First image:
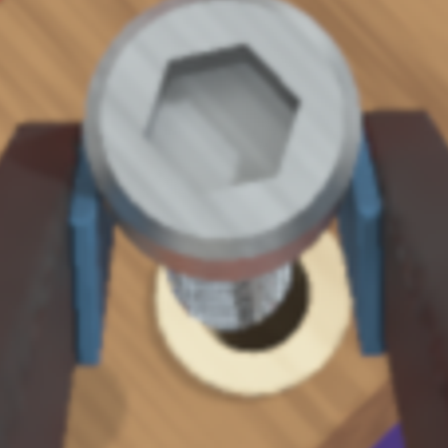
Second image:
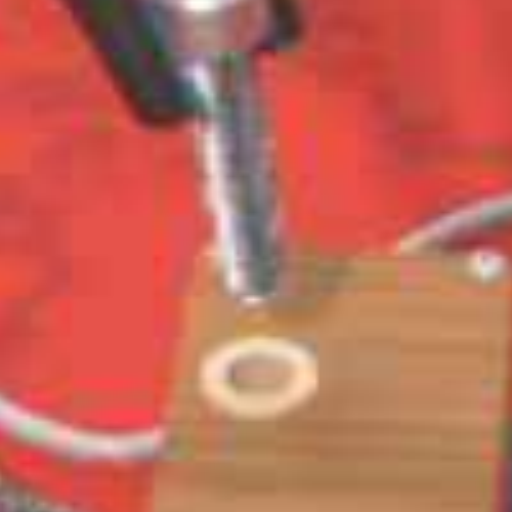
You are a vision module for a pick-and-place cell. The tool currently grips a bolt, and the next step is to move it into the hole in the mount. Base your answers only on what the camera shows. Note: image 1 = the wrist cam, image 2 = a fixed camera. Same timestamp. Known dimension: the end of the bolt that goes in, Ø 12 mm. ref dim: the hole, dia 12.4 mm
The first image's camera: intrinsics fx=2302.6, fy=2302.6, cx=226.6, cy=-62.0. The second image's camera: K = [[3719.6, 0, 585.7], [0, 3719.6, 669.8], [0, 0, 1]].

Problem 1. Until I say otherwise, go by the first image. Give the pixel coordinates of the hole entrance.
(252, 293)

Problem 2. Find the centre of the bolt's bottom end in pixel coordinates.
(227, 268)

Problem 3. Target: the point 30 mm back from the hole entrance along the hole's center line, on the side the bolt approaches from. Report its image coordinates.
(211, 253)

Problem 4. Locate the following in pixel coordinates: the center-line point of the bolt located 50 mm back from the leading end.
(224, 170)

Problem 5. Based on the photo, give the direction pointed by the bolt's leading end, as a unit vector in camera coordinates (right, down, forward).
[0.00, 0.28, 0.96]

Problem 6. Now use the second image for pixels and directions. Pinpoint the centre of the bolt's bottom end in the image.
(254, 281)

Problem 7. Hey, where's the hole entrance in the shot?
(259, 374)

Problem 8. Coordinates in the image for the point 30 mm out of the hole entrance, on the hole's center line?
(254, 237)

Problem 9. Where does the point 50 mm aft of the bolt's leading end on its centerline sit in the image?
(218, 57)

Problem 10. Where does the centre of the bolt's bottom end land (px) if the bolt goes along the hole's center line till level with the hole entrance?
(258, 374)

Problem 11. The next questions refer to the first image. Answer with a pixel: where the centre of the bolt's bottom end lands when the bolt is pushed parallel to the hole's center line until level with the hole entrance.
(253, 294)

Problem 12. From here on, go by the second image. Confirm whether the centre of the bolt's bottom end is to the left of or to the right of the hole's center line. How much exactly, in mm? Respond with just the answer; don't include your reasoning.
Left, 0.2 mm

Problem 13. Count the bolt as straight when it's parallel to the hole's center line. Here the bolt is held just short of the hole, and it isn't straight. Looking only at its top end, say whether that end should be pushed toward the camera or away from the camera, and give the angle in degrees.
Away from the camera, 5.2°

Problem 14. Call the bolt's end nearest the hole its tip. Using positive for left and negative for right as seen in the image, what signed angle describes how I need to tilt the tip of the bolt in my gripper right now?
5.1°

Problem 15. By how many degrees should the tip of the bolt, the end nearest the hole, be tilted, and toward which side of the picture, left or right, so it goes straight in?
5.1° to the left

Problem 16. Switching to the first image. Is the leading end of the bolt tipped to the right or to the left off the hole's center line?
Left
